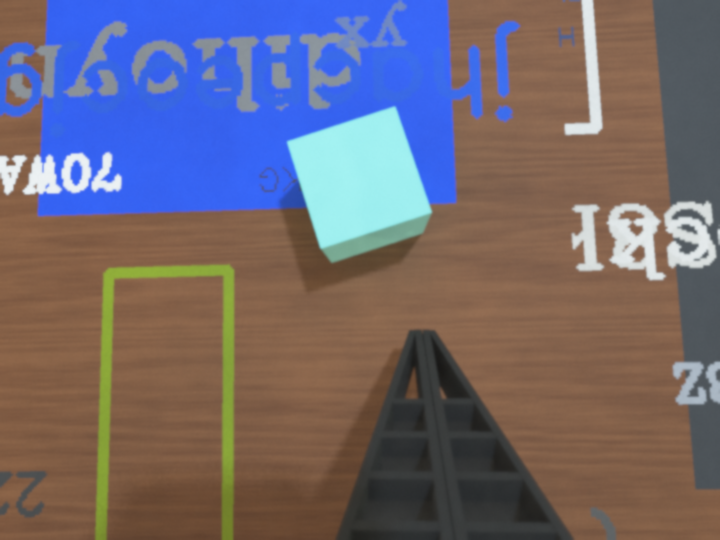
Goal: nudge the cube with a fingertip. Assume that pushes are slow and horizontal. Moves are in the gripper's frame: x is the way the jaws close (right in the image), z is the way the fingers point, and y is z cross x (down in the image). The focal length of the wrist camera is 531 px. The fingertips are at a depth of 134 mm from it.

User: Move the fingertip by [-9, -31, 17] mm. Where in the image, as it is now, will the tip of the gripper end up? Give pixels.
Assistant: [385, 208]

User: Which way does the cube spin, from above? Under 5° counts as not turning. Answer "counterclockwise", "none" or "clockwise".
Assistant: counterclockwise

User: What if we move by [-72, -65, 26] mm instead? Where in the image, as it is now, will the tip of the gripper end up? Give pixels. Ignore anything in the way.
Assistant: [140, 75]

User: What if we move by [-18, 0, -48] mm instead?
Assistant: [333, 488]
